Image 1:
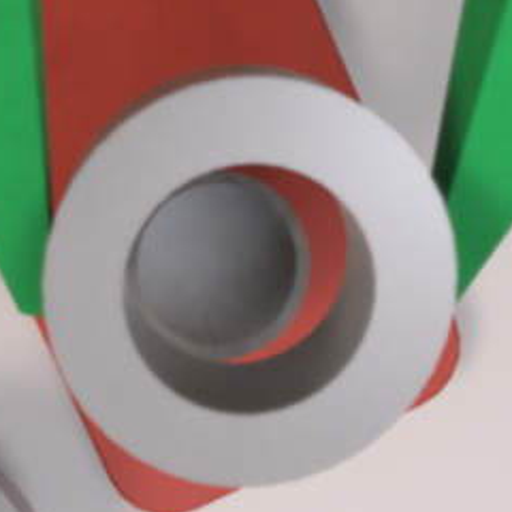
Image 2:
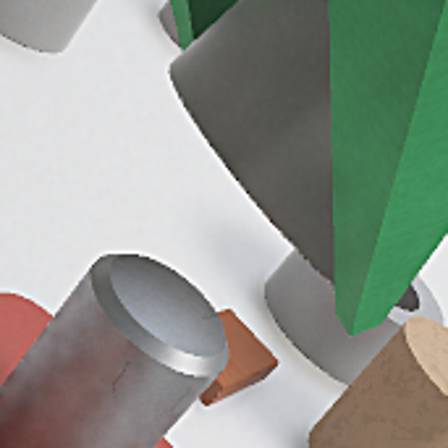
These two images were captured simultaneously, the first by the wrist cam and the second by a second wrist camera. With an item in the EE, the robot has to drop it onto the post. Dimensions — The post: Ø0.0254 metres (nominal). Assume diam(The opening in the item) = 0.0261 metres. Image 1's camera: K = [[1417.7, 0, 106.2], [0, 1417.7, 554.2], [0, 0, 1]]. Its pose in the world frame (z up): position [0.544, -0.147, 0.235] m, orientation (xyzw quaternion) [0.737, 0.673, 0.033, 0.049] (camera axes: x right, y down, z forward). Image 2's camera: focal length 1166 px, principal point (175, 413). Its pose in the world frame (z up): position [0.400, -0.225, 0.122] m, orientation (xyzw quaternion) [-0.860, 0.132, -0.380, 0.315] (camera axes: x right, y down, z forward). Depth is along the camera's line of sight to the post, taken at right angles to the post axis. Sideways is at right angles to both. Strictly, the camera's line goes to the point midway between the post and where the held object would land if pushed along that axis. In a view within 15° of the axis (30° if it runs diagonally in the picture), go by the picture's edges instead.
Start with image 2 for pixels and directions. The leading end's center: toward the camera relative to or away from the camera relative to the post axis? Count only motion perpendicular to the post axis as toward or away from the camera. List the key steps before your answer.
Leading end at (267, 183), post at (169, 304)
Gap along the axis ≈ 24.0 mm
Pushed straight on, it lands at (170, 301)
Its miss has a component of 3.3 px away from the camera
Scale that way ≈ 3.0 px/mm
Offset = 3.3 / 3.0 = 1.1 mm
So: Away
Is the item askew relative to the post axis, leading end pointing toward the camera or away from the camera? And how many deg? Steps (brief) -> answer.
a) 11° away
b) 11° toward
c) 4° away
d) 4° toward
If it were straight, the item would be seen about 71° from end-on
It's seen about 82° from end-on
Its upper end leans 82 - 71 = 11° away from the camera, so its leading end points toward the camera
So: b
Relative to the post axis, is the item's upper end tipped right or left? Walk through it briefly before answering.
Leading end at (267, 183)
10 mm back along its center line: (323, 136)
If it were straight, that would be at (312, 129)
The difference has a component of 13.0 px right
At about 7.29 px/mm, that's 13.0 / 7.29 = 1.8 mm
Its upper end leans asin(1.8 / 10) = 10° that way, so its leading end points left
So: Right
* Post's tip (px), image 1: (217, 265)
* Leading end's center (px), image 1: (235, 254)
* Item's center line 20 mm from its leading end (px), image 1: (247, 289)
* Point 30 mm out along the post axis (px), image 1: (232, 242)
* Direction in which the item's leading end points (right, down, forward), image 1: [0.02, -0.38, 0.93]
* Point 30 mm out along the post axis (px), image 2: (292, 153)
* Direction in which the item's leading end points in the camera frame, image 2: [-0.74, 0.59, 0.31]
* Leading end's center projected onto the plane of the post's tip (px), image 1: (222, 271)
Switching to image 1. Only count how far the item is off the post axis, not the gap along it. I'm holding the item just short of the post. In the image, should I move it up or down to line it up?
up
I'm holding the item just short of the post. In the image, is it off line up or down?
down
